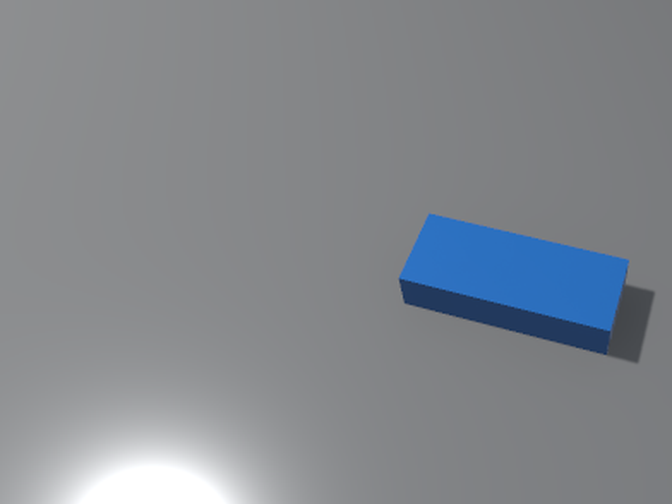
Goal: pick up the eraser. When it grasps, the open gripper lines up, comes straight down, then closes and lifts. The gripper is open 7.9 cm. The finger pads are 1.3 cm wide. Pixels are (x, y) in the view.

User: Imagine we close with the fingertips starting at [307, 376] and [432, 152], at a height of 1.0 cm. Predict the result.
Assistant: The fingers miss it, and close on air.
